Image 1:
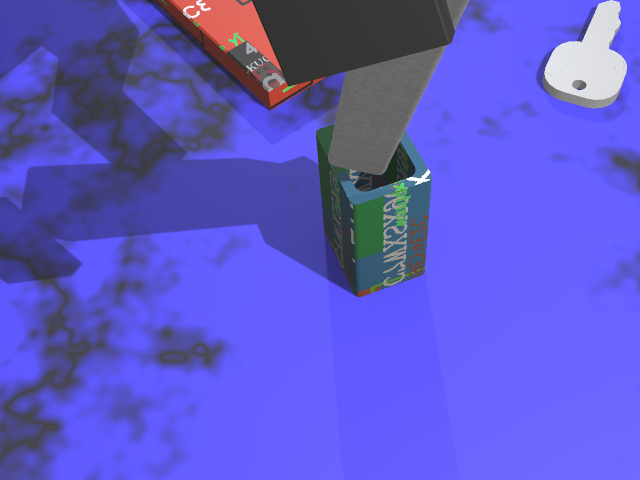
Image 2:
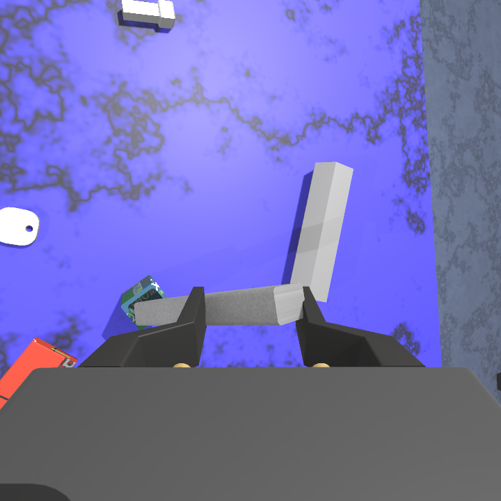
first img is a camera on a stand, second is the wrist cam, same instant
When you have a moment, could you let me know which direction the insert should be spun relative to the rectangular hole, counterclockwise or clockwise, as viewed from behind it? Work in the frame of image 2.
Counterclockwise
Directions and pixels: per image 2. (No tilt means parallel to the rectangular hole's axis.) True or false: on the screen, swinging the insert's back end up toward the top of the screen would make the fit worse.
True
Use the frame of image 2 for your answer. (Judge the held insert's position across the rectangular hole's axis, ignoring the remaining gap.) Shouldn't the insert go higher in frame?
Yes
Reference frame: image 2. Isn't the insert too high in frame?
No
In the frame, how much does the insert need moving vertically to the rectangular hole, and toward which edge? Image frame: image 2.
2.0 mm, toward the top edge
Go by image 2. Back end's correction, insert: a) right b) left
b
